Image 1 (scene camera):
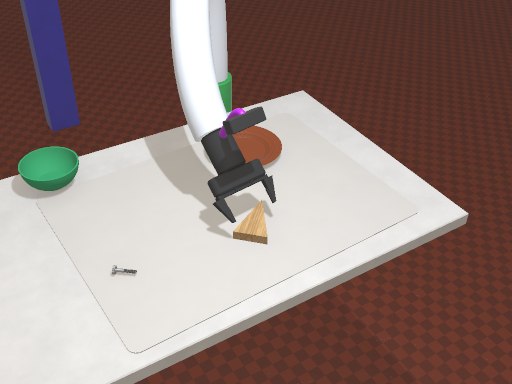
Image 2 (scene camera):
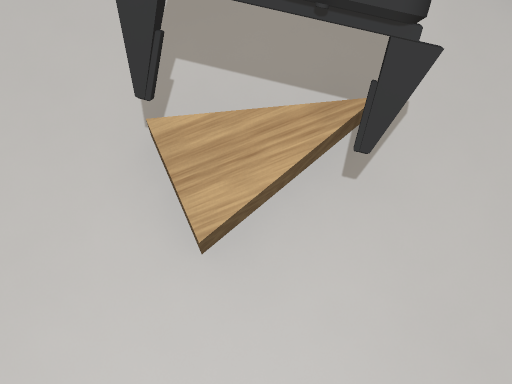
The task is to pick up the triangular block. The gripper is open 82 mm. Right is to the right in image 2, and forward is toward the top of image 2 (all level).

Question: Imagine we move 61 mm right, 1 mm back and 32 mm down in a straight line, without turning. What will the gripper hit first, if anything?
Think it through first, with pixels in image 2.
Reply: Path of the gripper's tip: (251, 124) to (390, 161)
Height above the table: 36 mm to 4 mm
After 38 mm, a finger hits the triangular block at (237, 121).
Answer: The triangular block
